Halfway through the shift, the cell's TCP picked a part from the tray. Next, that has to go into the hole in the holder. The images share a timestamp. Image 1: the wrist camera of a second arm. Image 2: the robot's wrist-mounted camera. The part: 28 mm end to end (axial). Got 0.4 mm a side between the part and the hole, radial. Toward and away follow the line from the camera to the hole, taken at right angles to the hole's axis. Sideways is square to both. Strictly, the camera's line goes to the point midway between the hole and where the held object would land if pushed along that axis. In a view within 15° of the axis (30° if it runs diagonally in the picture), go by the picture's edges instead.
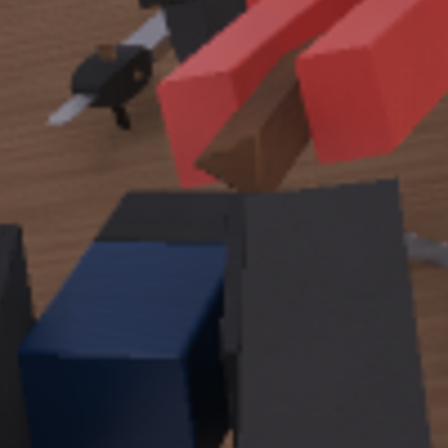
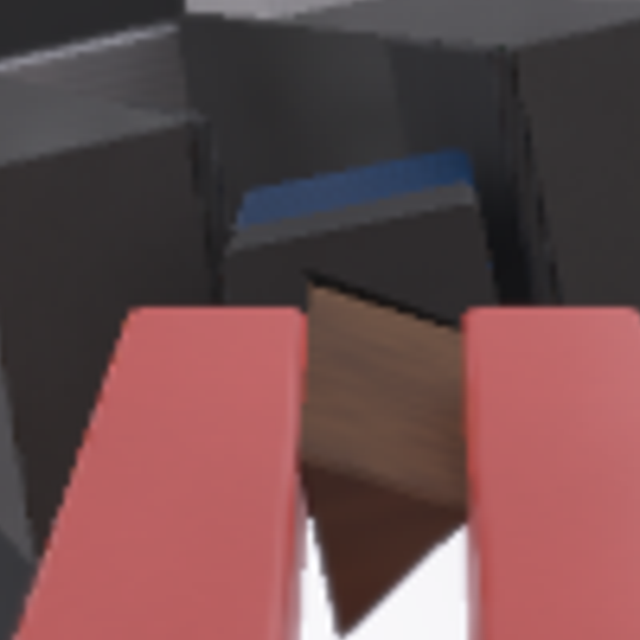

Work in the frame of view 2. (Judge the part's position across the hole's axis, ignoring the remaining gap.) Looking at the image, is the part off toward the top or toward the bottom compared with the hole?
It's off toward the top of the image.
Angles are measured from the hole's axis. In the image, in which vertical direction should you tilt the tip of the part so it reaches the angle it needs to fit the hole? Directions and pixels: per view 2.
Down
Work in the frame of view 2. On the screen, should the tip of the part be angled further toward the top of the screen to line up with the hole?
No
